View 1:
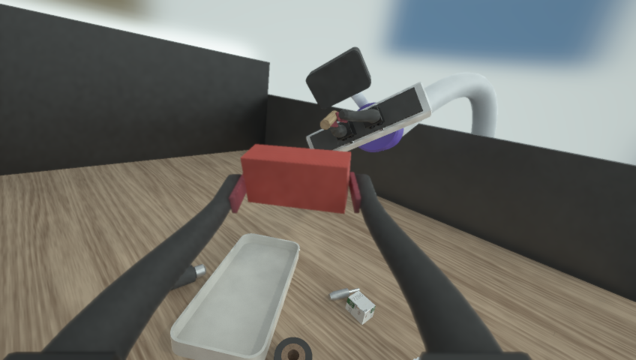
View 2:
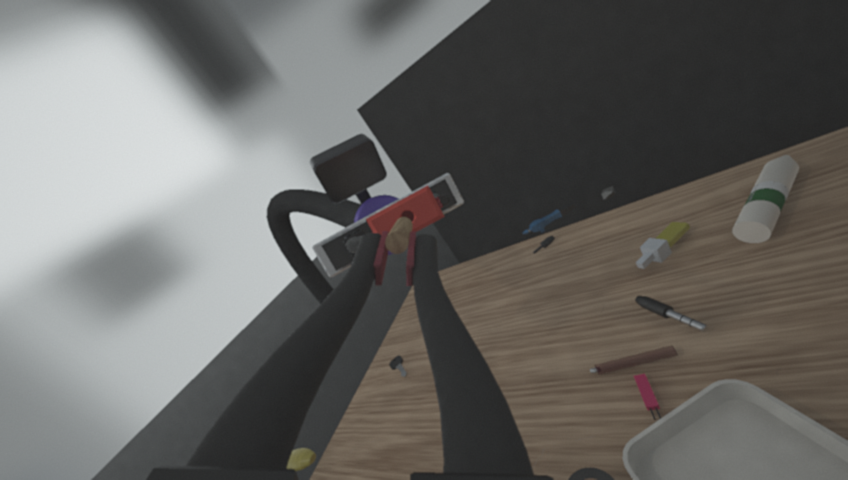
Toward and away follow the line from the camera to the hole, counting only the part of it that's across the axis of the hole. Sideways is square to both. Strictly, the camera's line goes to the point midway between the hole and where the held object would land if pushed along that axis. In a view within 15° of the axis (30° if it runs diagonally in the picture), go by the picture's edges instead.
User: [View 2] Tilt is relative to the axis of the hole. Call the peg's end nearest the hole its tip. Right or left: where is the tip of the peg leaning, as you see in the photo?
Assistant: right
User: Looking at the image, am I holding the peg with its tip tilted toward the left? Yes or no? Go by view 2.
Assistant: No
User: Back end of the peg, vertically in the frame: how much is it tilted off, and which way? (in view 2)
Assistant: 5°, down
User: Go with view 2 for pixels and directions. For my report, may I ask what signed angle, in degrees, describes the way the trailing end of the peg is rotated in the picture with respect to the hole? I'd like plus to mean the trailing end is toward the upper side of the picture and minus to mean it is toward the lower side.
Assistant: -5°
